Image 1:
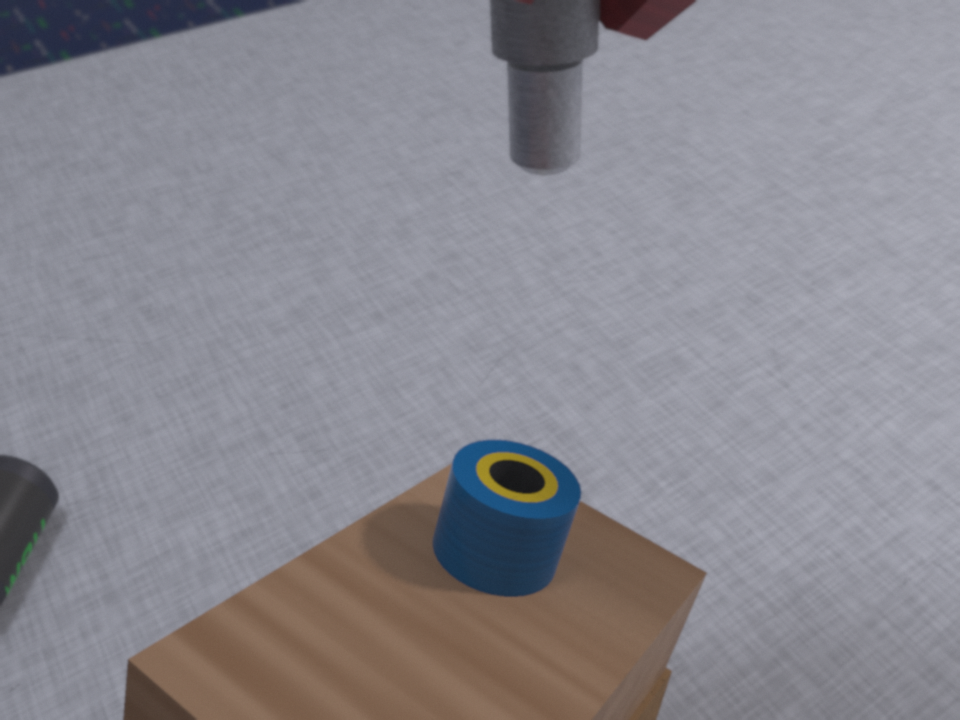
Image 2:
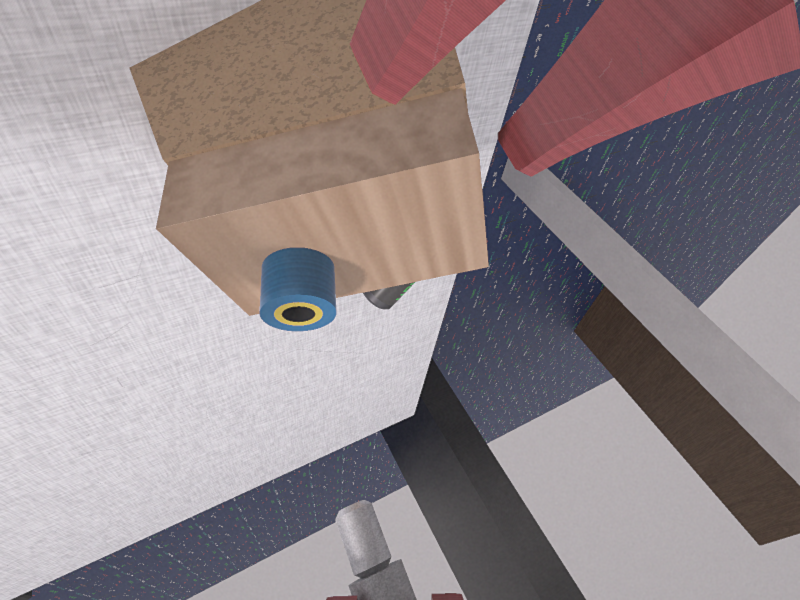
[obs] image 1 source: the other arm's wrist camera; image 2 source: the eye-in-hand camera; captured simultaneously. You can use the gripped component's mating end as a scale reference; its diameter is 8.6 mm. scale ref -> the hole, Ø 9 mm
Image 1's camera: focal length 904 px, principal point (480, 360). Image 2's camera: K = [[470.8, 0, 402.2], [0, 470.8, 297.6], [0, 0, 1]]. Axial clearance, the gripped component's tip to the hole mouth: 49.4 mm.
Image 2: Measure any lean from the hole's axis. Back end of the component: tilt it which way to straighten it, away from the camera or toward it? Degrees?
Toward the camera, 2°
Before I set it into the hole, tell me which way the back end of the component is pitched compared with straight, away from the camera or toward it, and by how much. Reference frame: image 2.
Away from the camera by 2°
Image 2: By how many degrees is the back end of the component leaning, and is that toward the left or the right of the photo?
18°, toward the right.
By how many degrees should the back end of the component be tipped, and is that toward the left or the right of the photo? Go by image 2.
18°, toward the left.
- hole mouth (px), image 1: (517, 476)
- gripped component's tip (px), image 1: (545, 165)
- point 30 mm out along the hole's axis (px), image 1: (569, 301)
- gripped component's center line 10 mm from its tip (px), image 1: (544, 84)
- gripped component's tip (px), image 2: (351, 505)
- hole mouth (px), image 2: (298, 314)
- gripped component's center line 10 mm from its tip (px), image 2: (368, 552)
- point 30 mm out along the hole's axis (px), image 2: (298, 423)
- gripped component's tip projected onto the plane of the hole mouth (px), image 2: (341, 312)
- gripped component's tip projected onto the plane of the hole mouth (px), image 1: (458, 492)
